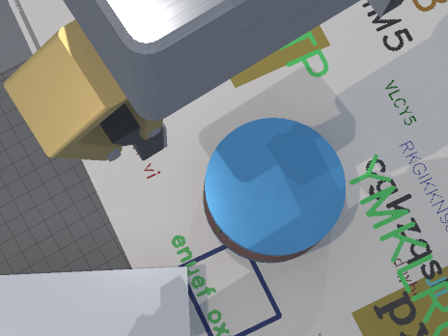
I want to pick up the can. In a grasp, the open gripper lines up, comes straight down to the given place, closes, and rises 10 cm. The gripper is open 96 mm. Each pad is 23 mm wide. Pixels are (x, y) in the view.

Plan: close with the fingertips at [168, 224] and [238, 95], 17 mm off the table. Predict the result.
It slips out as the fingers close.
